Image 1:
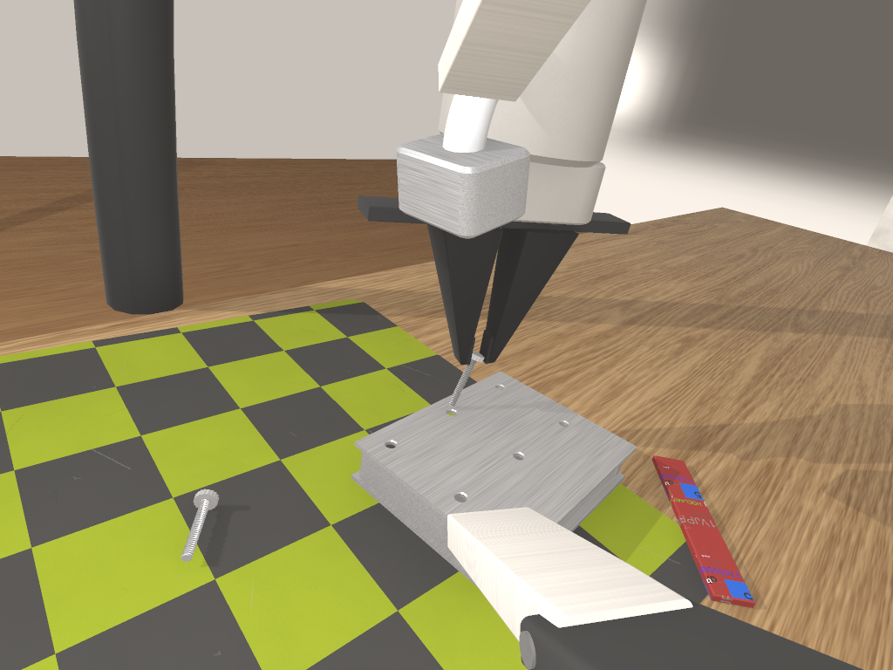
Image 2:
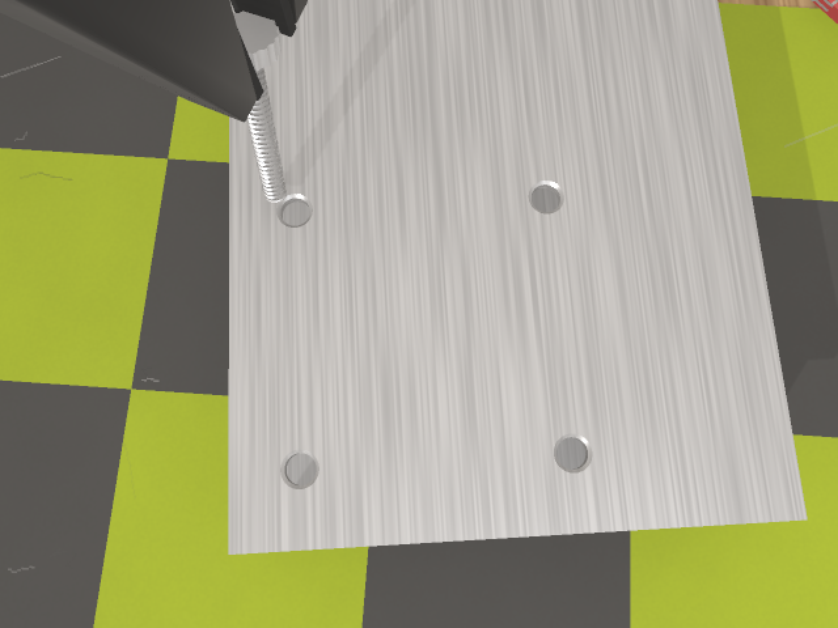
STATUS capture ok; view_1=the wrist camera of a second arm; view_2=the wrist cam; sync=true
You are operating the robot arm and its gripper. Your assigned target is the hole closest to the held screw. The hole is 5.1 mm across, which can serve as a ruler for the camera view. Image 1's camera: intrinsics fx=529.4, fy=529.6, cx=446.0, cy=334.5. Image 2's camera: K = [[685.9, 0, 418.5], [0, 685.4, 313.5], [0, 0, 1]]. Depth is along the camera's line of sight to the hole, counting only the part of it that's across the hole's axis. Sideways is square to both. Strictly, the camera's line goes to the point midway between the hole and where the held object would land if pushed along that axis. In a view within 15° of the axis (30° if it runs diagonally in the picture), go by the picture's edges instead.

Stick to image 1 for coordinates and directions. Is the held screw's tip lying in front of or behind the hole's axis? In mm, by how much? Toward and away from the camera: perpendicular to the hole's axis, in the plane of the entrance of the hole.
3.4 mm behind

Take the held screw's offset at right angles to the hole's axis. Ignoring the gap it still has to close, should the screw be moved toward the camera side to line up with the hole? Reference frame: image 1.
Yes

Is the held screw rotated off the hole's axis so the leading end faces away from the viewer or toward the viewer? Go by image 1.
toward

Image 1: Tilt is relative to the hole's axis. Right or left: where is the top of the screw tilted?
right

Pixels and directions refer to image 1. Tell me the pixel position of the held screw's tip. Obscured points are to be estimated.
(451,405)

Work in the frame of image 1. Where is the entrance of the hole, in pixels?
(451,412)

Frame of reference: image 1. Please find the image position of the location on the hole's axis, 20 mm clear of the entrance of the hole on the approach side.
(458,380)

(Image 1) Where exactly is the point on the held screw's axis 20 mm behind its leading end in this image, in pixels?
(467,372)

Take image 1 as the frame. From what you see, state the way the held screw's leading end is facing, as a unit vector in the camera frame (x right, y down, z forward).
[-0.42, 0.89, 0.18]

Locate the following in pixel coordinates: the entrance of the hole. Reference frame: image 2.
(294,210)

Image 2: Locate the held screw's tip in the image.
(275,195)

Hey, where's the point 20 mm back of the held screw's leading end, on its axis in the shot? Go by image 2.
(256,100)

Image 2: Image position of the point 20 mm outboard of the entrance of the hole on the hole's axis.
(270,160)

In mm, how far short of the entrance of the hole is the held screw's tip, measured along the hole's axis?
2.2 mm

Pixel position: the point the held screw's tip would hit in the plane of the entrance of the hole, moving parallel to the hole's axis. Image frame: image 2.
(278,200)

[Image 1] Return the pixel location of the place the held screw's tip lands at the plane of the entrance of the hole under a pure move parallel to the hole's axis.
(450,408)
